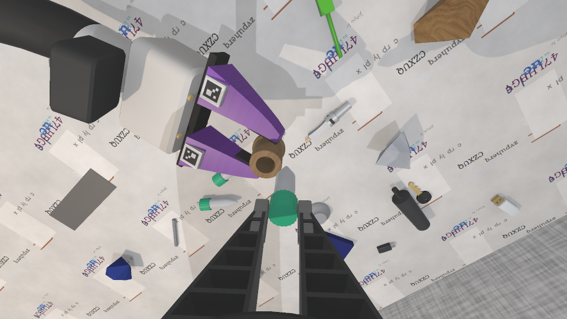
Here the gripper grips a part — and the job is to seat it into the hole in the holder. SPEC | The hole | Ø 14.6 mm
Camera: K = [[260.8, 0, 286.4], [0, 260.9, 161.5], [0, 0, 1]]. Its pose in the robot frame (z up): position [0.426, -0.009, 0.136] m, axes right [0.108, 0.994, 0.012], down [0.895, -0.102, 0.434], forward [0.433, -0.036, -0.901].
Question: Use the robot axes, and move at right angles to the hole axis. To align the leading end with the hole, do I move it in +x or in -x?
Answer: -x
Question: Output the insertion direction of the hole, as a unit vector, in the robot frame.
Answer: [-0.07, 0.05, -1.00]
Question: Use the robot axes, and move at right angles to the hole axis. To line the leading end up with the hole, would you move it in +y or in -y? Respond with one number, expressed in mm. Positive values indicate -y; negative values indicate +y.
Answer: +15.5
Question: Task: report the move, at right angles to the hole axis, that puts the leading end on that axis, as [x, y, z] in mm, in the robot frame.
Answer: [-2.5, -15.5, -0.6]
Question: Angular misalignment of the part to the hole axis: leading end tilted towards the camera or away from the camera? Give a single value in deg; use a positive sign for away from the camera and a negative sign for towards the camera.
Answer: -1.4
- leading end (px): (286, 167)
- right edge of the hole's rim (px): (275, 166)
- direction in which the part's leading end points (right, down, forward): [0.04, -0.52, 0.85]
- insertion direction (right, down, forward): [0.03, -0.50, 0.86]
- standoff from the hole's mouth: 2.3 mm
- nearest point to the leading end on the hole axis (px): (265, 166)
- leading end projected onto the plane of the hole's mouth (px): (286, 166)
